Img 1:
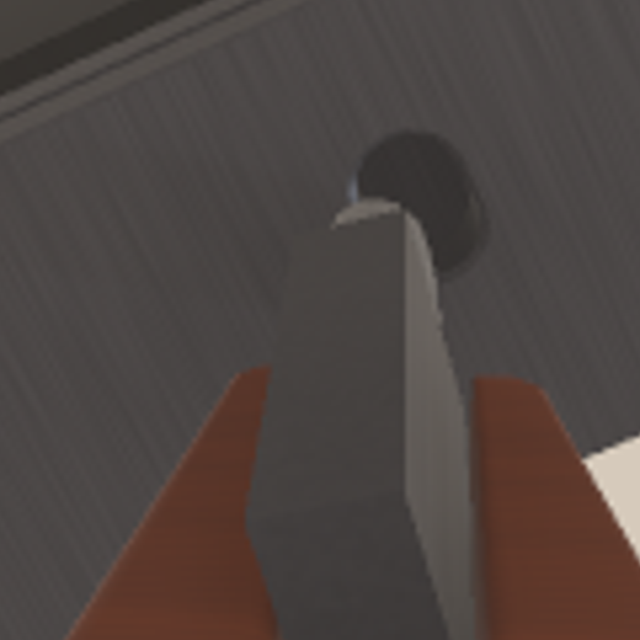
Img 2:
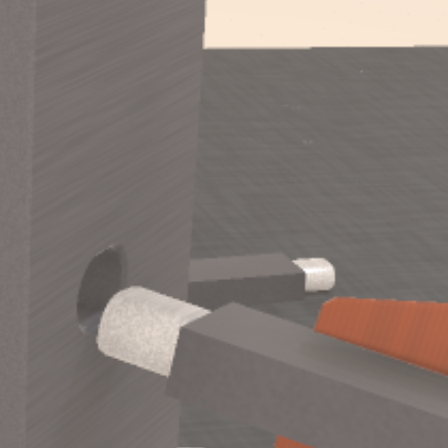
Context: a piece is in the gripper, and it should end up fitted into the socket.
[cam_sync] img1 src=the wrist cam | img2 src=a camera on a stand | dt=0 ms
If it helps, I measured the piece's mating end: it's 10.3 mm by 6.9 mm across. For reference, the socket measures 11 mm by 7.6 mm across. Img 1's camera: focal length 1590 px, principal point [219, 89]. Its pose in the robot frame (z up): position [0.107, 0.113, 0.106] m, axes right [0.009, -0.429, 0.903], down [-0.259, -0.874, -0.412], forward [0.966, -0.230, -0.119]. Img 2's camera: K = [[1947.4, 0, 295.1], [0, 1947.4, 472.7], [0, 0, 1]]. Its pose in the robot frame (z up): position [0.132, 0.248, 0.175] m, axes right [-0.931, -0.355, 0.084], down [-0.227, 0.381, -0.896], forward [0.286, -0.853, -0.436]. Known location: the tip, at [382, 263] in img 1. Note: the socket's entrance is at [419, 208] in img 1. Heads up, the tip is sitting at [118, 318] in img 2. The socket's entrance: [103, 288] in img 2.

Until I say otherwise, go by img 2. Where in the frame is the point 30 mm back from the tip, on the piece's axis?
[379, 409]

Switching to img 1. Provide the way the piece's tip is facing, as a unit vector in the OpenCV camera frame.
[0.11, -0.30, 0.95]

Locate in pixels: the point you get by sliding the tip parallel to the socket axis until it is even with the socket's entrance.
[381, 260]

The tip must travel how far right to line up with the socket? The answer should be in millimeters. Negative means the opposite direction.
+3.6

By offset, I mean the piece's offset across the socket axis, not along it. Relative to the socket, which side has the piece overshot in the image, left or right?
Left

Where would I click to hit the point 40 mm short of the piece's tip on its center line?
[369, 607]

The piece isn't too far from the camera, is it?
Yes, it is.

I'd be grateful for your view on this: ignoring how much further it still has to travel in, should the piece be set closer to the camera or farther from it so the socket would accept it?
closer

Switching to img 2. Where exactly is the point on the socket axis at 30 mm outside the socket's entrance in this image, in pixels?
[374, 348]

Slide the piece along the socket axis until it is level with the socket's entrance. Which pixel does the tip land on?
[111, 317]

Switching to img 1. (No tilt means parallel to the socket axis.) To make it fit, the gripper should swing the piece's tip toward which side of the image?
Left

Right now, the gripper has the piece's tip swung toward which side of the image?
Right

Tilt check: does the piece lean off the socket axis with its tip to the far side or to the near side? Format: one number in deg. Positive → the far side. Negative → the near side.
-1

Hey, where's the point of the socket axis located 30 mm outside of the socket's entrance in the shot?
[483, 396]

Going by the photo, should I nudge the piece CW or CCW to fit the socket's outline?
Nudge it 8° CCW.

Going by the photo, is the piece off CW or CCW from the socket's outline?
It's off 8° CW.

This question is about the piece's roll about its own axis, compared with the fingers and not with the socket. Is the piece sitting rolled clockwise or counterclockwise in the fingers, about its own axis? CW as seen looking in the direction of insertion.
counterclockwise
